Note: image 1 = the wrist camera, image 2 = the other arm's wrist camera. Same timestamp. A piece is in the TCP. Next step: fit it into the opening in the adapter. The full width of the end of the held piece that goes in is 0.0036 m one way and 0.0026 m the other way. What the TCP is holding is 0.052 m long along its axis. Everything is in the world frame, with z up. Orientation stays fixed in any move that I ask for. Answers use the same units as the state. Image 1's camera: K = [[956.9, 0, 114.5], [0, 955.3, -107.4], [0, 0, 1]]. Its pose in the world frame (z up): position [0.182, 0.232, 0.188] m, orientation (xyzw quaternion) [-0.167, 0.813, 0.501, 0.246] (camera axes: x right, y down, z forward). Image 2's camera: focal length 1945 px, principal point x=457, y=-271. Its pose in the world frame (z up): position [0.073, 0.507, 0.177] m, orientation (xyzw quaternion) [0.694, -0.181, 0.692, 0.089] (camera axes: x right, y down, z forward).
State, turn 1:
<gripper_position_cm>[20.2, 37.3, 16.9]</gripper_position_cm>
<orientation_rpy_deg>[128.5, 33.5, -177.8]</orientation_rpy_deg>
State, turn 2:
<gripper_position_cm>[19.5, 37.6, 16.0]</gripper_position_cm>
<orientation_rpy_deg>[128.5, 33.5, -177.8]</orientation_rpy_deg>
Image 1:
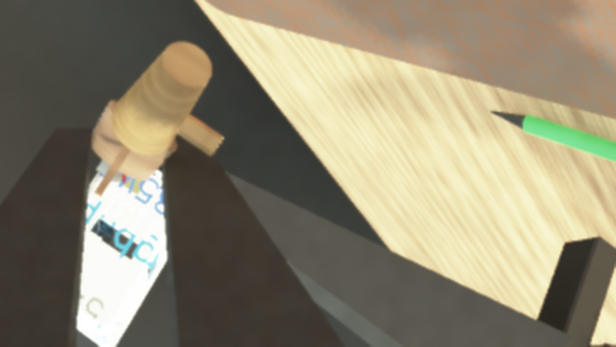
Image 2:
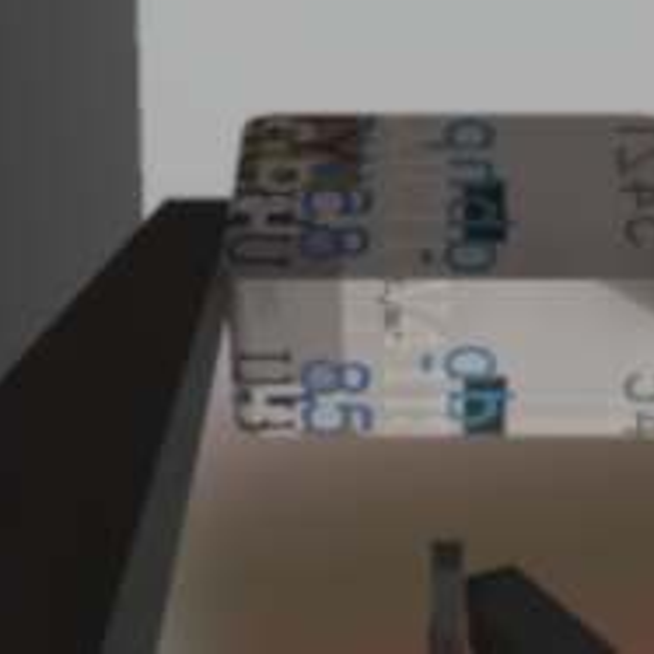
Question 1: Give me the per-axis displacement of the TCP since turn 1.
[-0.7, 0.3, -0.9]
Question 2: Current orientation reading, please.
[128.5, 33.5, -177.8]
